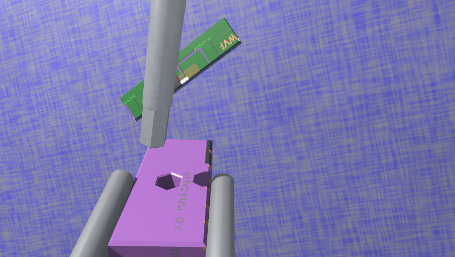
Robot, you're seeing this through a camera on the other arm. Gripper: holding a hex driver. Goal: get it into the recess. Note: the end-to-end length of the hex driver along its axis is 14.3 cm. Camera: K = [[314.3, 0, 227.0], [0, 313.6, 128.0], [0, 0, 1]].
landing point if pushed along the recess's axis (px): [156, 184]
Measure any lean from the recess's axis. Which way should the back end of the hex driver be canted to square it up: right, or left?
It should be canted left.
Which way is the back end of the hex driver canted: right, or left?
It's canted right.
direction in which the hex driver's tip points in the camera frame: [-0.21, 0.86, 0.46]
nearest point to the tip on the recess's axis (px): [166, 139]
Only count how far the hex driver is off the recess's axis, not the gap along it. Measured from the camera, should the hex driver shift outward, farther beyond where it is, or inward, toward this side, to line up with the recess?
Outward
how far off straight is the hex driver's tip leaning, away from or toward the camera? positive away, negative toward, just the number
+3°
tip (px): [152, 142]
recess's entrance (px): [169, 180]
